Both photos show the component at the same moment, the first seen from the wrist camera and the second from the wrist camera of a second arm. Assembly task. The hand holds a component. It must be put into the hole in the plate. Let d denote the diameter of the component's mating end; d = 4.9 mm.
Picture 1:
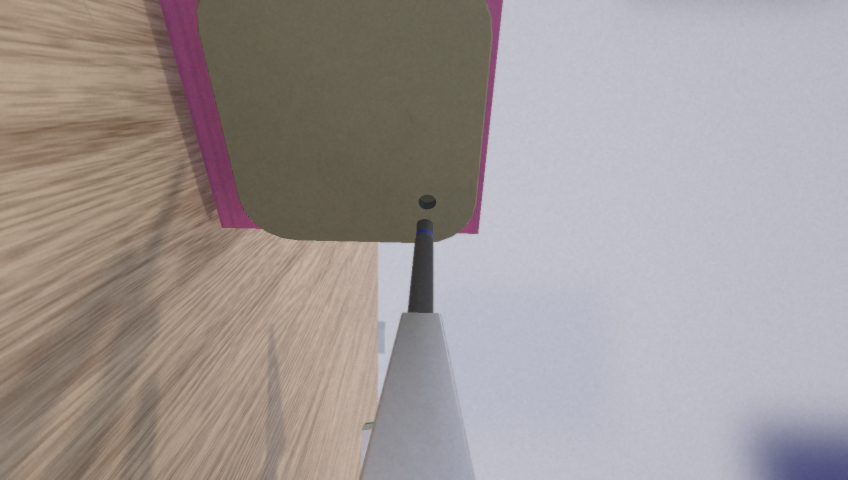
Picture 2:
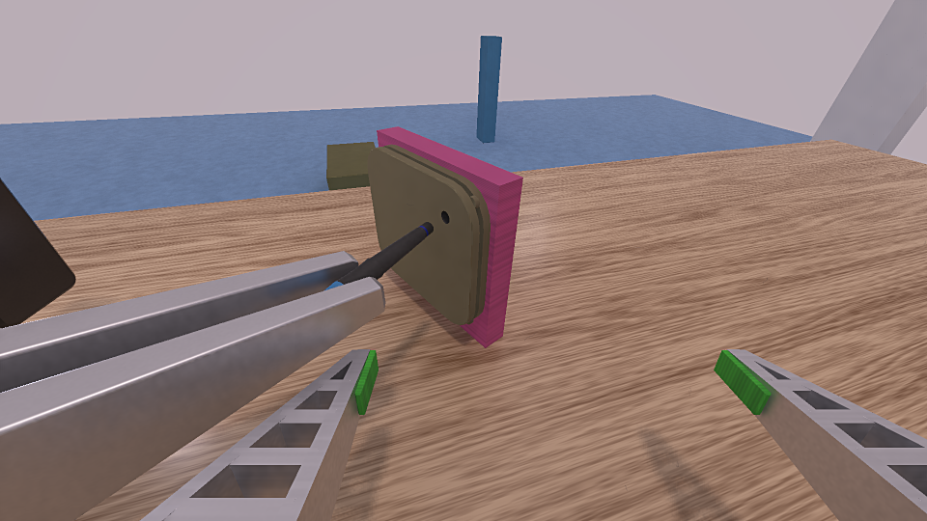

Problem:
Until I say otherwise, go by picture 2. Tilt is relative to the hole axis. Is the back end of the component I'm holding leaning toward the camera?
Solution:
Yes.

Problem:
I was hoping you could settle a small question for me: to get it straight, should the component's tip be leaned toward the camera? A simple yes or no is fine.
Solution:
Yes

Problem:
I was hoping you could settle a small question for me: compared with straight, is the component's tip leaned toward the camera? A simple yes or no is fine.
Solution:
No

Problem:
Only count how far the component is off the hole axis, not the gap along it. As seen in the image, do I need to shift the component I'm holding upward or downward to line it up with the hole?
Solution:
upward

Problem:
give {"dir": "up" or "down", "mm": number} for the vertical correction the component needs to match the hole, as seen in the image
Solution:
{"dir": "up", "mm": 1}

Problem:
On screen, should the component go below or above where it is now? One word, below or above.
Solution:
above

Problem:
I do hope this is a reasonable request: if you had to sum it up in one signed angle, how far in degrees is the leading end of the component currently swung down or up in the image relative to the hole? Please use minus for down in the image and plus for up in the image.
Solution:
+11°

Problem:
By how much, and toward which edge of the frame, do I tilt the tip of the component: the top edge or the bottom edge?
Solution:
11° toward the bottom edge

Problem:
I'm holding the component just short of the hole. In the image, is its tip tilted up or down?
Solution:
Up

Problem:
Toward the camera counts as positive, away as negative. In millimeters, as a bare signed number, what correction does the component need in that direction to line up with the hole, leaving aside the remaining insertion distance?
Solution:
-1

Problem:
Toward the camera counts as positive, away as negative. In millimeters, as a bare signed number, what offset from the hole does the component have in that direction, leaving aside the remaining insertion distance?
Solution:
1
